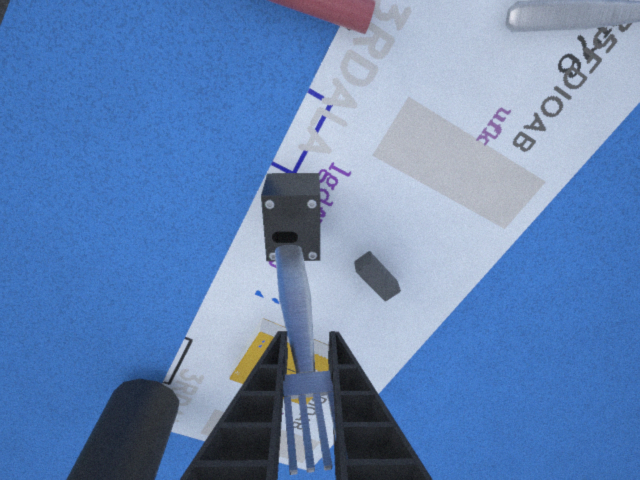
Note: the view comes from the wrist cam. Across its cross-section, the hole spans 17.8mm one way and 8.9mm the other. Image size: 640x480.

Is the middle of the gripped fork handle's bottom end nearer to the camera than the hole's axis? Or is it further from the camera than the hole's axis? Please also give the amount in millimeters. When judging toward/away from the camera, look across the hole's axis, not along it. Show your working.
Leading end at (288, 248), hole at (285, 237)
Gap along the axis ≈ 23.3 mm
Pushed straight in, it lands at (289, 230)
Its miss has a component of 7.4 px nearer to the camera
Scale that way ≈ 1.31 px/mm
Offset = 7.4 / 1.31 = 5.6 mm
Answer: Nearer, 5.6 mm
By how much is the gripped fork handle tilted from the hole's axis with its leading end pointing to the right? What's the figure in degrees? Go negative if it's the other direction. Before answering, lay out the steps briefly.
Leading end at (288, 248)
50 mm back along its center line: (294, 296)
If it were straight, that would be at (282, 298)
The difference has a component of 11.8 px to the right
At about 1.99 px/mm, that's 11.8 / 1.99 = 5.9 mm
Its back end leans asin(5.9 / 50) = 7° that way, so its leading end points to the left
Answer: -7
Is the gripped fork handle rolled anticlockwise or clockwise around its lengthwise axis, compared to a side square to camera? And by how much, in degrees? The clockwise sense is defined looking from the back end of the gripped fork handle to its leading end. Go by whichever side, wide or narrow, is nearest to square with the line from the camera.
Clockwise, 6°
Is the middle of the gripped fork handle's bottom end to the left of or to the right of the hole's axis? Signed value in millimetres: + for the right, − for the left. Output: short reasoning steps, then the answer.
Leading end at (288, 248), hole at (285, 237)
Gap along the axis ≈ 23.3 mm
Pushed straight in, it lands at (289, 230)
Its miss has a component of 4.1 px to the right
Scale that way ≈ 1.5 px/mm
Offset = 4.1 / 1.5 = 2.7 mm
Answer: 2.7
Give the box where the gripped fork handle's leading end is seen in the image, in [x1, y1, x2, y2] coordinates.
[280, 244, 296, 251]
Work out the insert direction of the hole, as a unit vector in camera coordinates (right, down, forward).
[-0.03, -0.50, 0.87]
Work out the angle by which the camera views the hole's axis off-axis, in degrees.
29°
